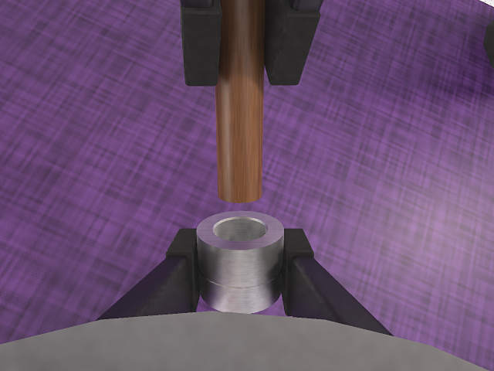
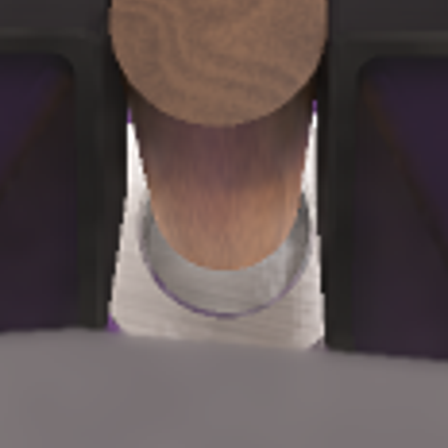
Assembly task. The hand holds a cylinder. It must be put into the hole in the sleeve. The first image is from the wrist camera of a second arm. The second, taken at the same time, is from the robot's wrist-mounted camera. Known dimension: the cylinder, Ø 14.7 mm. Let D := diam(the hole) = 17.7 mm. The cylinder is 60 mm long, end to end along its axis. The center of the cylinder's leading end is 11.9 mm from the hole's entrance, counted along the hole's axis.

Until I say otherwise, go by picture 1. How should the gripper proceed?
It's lined up and straight, so slide it straight in.
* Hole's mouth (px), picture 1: (240, 228)
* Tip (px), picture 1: (239, 194)
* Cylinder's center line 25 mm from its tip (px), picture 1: (239, 118)
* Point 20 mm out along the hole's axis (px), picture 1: (240, 172)
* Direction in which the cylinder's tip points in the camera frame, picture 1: [0.00, 0.94, 0.33]
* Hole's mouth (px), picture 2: (226, 223)
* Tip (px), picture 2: (225, 193)
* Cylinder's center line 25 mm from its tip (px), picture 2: (223, 136)
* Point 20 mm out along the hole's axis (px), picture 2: (224, 184)
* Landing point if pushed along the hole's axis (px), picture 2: (226, 216)
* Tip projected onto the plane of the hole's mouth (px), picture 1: (240, 227)
